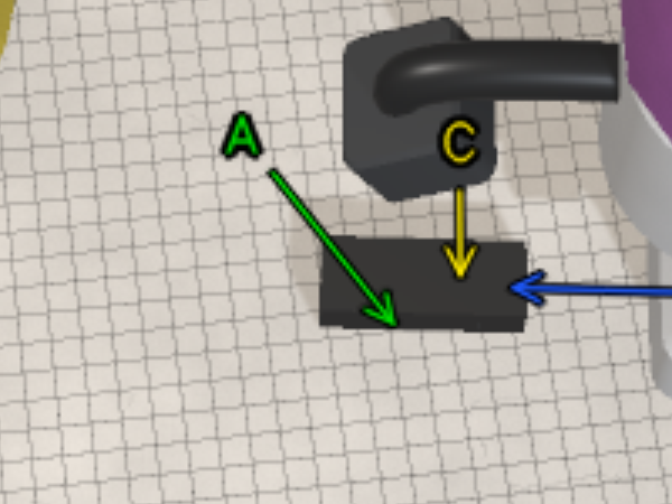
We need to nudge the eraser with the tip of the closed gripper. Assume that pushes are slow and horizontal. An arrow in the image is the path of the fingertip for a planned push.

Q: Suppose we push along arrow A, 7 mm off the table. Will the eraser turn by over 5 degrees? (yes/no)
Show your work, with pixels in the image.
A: The push goes from [272, 172] to [392, 322].
In the image, it goes mostly down.
The center of mass is at [422, 284].
The push's line passes left of the center of mass.
Pushing down, left of the center of mass, turns it counterclockwise.
Answer: yes
